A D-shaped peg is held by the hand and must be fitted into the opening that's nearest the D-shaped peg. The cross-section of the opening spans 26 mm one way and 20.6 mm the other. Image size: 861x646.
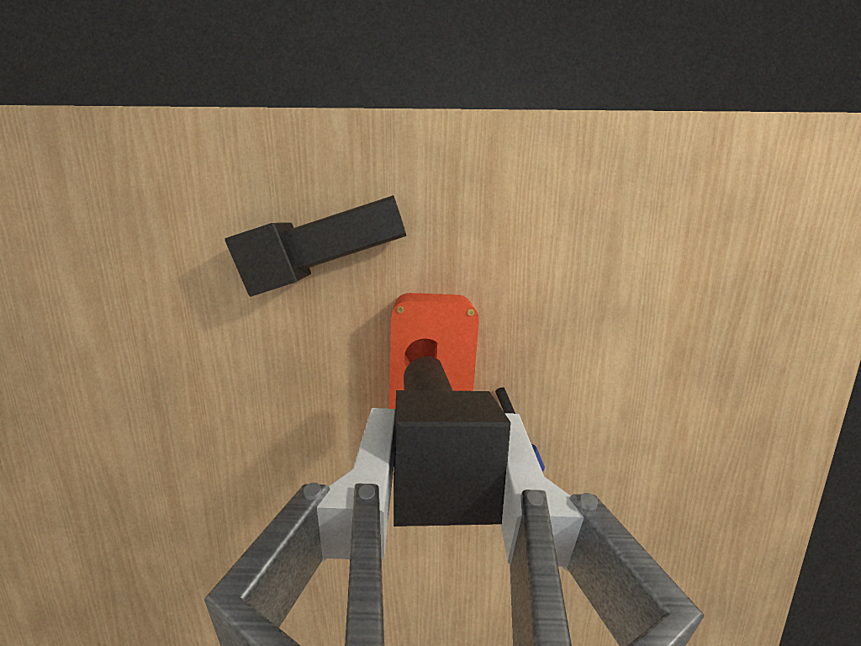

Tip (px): (426, 378)
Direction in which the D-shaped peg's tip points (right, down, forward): [-0.08, -0.17, 0.98]
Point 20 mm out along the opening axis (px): (425, 369)
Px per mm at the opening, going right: 1.6
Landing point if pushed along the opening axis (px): (424, 357)
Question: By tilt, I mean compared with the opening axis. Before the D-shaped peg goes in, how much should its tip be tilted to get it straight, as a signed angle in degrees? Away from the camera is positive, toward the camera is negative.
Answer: -4°
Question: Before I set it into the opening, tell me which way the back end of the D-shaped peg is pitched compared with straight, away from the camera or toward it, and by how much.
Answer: Toward the camera by 4°
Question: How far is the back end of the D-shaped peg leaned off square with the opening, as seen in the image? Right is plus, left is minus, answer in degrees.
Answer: 3°
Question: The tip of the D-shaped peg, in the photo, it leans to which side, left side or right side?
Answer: left
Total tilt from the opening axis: 5°
